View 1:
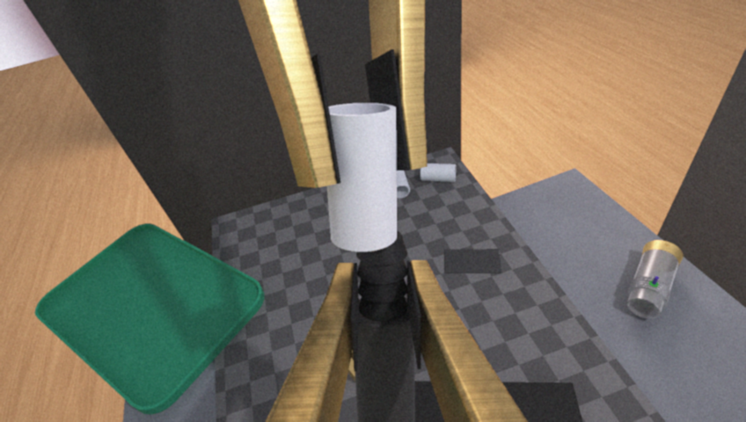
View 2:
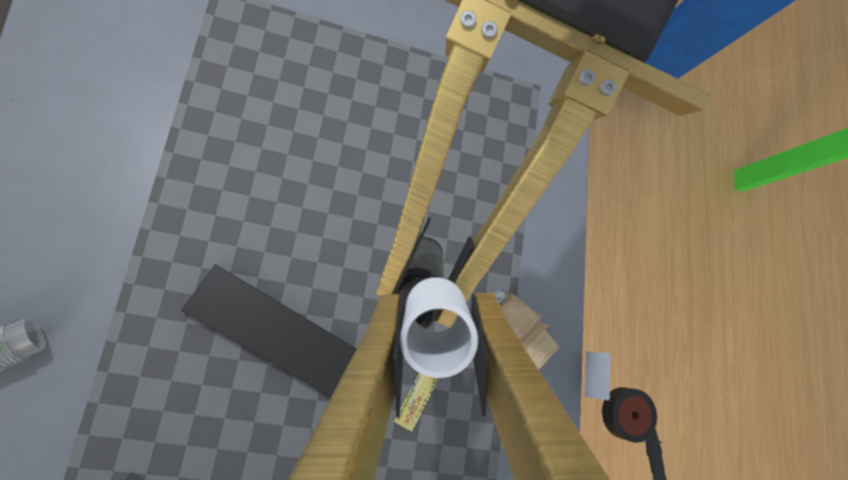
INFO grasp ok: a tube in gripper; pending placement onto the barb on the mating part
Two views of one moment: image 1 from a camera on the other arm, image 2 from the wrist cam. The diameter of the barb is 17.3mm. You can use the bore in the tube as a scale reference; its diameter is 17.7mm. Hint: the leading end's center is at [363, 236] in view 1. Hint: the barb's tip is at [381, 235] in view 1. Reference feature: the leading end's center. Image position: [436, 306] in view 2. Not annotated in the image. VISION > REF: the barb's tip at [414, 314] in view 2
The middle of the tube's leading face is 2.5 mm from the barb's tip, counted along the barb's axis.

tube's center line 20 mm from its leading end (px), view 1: [361, 176]
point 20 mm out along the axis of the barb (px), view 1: [380, 176]
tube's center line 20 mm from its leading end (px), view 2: [437, 321]
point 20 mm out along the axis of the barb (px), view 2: [410, 333]
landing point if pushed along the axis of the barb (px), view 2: [436, 304]
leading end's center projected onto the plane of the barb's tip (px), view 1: [364, 243]
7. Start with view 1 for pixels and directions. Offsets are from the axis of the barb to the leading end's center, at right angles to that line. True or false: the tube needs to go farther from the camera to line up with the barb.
True
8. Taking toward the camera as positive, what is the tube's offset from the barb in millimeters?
6.5 mm
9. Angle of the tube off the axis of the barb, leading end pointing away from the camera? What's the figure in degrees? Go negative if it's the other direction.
4
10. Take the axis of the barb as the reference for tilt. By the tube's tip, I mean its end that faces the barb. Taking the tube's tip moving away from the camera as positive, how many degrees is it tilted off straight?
4°
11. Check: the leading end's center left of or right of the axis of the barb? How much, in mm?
left, 5.6 mm
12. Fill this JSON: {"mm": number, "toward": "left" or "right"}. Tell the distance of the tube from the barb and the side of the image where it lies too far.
{"mm": 5.6, "toward": "left"}
